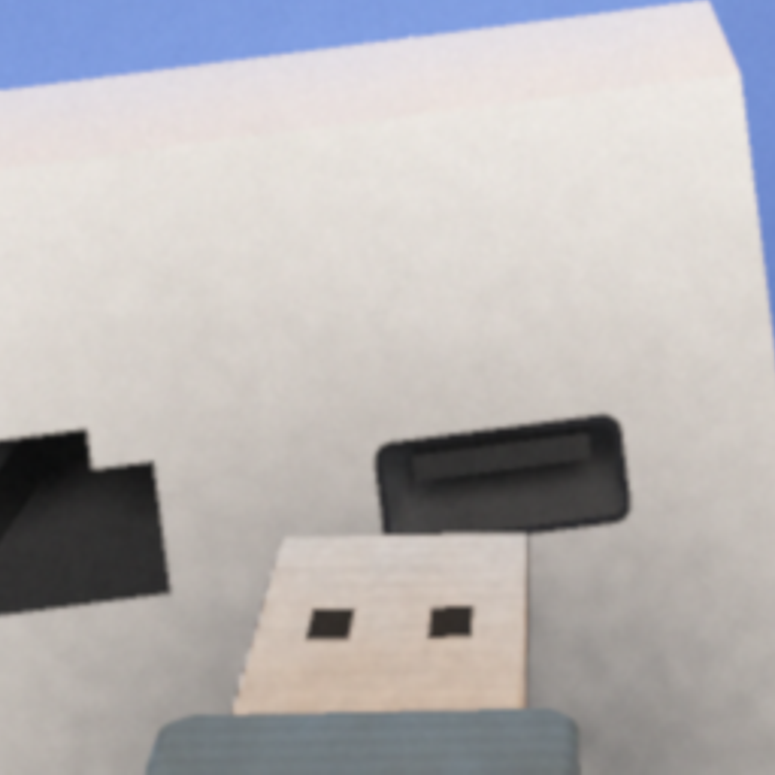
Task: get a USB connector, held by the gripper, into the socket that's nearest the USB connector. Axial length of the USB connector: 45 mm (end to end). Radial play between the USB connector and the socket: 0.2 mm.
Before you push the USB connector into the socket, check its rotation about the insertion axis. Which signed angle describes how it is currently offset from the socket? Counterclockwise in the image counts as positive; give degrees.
-7°
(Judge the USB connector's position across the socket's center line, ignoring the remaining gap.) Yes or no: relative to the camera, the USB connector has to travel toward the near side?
Yes
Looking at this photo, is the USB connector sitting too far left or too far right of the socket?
It's sitting too far left.
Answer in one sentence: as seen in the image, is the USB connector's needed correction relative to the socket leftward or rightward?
Its needed correction is rightward.
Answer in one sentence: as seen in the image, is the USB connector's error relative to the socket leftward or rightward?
Its error is leftward.
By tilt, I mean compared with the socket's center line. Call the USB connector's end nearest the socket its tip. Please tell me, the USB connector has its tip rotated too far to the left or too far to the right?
Too far to the left.
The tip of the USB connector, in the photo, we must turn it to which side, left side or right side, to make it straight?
right
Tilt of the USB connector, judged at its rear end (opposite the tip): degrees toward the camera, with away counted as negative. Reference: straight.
-5°
